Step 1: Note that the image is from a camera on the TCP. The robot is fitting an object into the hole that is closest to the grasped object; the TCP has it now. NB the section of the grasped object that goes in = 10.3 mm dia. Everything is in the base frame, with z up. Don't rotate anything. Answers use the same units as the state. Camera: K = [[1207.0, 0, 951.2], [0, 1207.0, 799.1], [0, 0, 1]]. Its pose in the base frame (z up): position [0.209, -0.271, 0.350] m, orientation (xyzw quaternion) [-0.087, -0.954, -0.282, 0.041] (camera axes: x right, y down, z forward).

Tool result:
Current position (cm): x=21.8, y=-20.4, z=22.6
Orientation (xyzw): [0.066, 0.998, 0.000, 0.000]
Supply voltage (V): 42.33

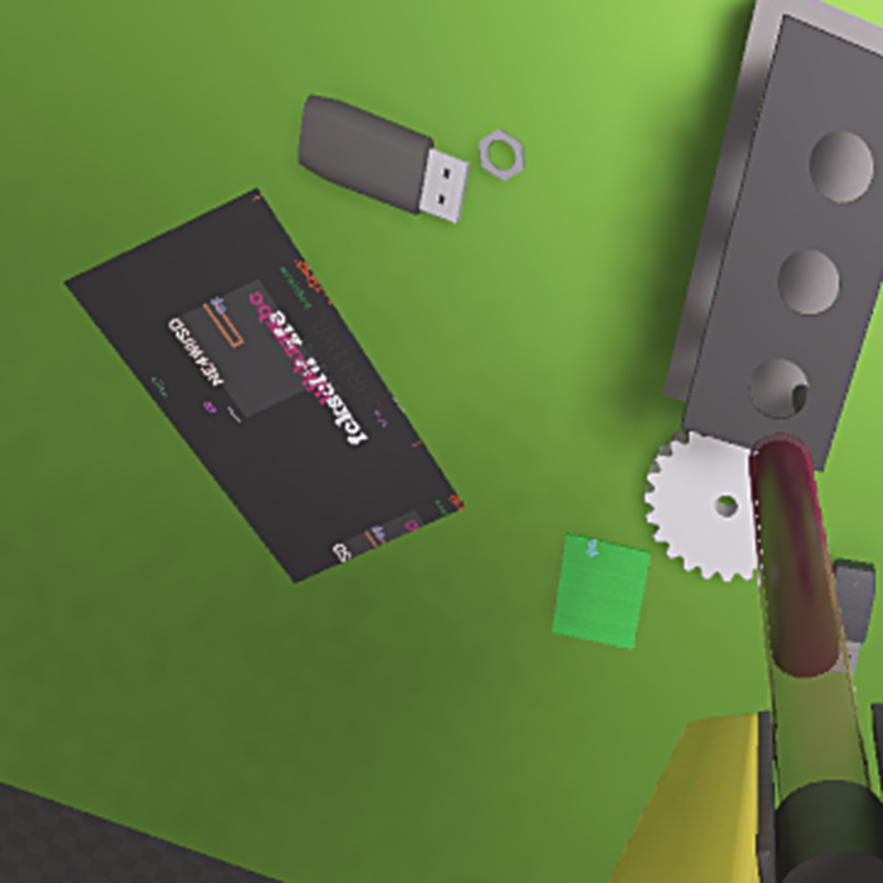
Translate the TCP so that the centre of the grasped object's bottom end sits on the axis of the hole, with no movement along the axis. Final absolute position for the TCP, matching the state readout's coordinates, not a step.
x=21.9, y=-19.6, z=22.6
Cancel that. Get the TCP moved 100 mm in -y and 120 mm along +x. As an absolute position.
x=33.8, y=-30.4, z=22.6
